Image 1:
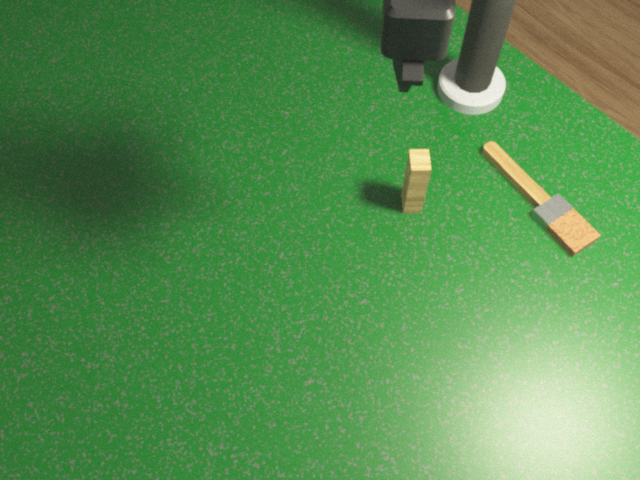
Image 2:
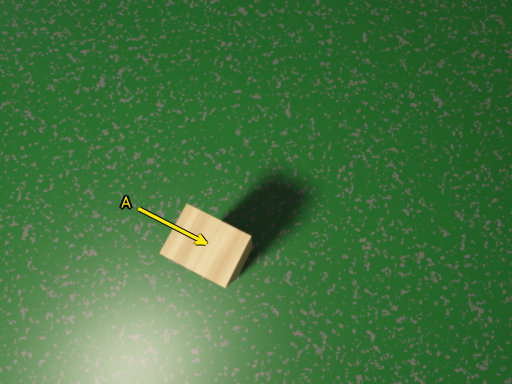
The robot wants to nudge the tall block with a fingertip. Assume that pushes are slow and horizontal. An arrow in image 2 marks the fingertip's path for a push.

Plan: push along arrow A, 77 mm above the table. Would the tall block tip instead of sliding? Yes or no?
Yes
